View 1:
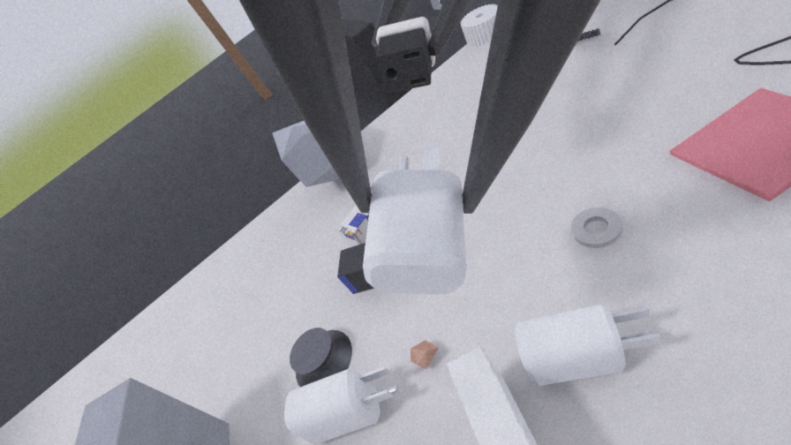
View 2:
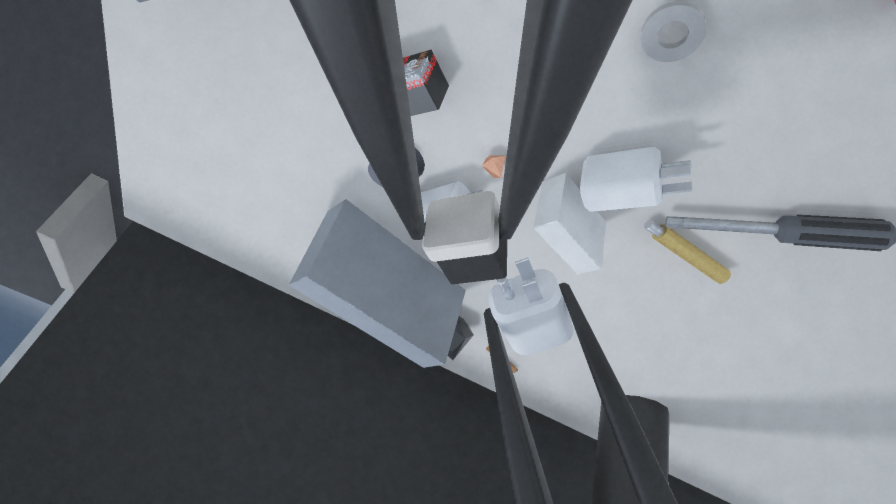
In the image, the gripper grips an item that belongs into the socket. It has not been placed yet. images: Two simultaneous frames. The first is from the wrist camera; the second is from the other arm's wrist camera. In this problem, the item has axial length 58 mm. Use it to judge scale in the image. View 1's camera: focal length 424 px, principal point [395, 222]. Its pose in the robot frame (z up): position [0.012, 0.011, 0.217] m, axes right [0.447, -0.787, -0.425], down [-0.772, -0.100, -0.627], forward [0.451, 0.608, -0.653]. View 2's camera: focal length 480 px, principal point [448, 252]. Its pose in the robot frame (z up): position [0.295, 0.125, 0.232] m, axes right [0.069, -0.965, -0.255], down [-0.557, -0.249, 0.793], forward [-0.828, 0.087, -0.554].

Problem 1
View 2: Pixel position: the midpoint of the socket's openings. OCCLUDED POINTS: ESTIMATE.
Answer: [478, 259]

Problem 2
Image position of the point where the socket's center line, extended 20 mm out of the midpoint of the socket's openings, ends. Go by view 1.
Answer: [400, 98]

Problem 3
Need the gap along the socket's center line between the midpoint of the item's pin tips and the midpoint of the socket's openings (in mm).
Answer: 39

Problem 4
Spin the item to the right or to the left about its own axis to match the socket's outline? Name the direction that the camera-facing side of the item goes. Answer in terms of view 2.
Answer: Left

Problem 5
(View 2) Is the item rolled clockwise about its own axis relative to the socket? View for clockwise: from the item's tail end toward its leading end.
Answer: Yes

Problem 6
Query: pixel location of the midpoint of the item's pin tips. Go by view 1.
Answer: [418, 159]

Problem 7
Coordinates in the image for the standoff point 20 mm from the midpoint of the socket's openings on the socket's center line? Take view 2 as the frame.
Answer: [493, 287]

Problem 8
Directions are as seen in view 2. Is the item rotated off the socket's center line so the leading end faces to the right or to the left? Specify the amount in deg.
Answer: 1.2 degrees left

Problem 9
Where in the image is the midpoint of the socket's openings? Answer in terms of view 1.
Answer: [403, 71]

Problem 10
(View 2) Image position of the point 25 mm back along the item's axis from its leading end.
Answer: [526, 302]

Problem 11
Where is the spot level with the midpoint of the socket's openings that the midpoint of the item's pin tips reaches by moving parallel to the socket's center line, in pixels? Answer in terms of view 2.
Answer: [490, 220]

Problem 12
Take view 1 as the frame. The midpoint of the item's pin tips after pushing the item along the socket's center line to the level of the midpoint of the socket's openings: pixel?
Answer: [421, 102]

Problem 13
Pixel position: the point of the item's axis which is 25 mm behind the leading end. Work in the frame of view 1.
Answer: [416, 205]

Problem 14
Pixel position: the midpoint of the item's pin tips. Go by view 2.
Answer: [514, 274]

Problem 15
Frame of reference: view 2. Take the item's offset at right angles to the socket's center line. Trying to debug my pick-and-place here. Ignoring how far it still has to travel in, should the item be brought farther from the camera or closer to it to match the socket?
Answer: Closer
